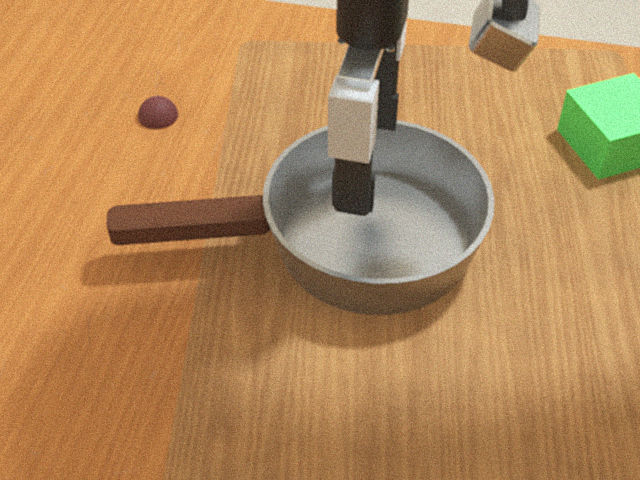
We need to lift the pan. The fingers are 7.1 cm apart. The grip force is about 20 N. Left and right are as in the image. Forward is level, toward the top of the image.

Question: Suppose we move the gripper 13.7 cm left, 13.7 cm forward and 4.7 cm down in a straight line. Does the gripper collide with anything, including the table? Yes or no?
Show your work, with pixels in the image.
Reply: Path of the gripper's tip: (365, 164) to (182, 86)
Height above the table: 5.2 cm to 0.5 cm
After 5.4 cm, a finger hits the pan at (276, 172).
Answer: Yes
